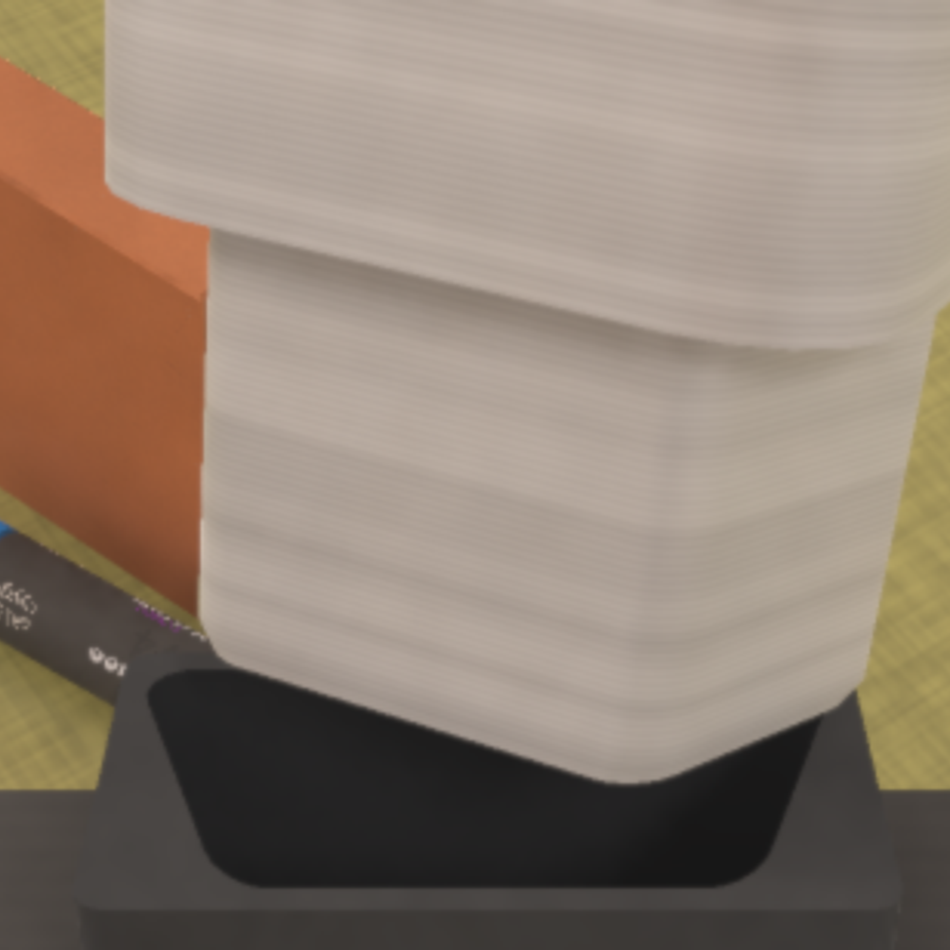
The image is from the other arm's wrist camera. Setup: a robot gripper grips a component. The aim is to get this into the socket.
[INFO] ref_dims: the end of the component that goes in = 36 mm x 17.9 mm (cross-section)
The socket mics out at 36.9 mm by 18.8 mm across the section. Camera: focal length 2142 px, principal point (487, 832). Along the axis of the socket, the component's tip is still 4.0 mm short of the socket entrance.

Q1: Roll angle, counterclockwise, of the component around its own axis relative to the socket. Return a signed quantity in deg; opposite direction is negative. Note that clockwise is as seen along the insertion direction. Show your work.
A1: Across its tip, its midline runs from (213, 578) to (790, 751)
Matched to the socket, that would run from (163, 634) to (806, 686)
So it's rolled about 27° clockwise
Answer: -27
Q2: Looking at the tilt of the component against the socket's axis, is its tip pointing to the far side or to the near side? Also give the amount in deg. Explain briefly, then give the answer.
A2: If it were straight, the component would be seen about 56° from end-on
It's seen about 65° from end-on
Its back end leans 65 - 56 = 9° to the far side, so its tip points to the near side
Answer: 9° to the near side
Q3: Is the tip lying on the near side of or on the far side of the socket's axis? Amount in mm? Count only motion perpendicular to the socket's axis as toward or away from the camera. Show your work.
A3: Tip at (487, 660), socket at (487, 771)
Gap along the axis ≈ 4.0 mm
Pushed straight in, it lands at (487, 722)
Its miss has a component of 48.5 px to the far side
Scale that way ≈ 11.33 px/mm
Offset = 48.5 / 11.33 = 4.3 mm
Answer: 4.3 mm to the far side
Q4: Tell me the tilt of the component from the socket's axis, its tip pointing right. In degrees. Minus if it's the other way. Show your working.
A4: Tip at (487, 660)
30 mm back along its center line: (548, 58)
If it were straight, that would be at (487, 83)
The difference has a component of 62.8 px right
At about 22.66 px/mm, that's 62.8 / 22.66 = 2.8 mm
Its back end leans asin(2.8 / 30) = 5° that way, so its tip points left
Answer: -5
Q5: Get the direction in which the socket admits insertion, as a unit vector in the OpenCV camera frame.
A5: [0.00, 0.78, 0.62]
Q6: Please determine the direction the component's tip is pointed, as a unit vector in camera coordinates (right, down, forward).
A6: [-0.09, 0.86, 0.50]
